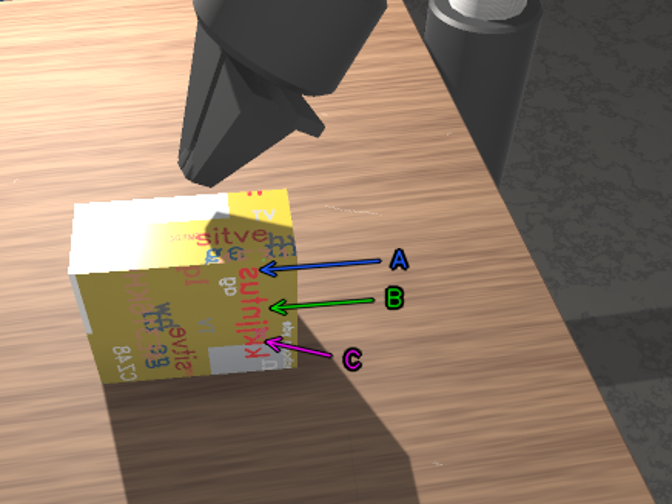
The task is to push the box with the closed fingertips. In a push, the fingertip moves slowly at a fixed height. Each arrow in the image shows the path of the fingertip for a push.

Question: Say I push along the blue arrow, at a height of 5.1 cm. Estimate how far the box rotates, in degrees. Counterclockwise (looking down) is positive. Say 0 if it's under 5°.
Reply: 0
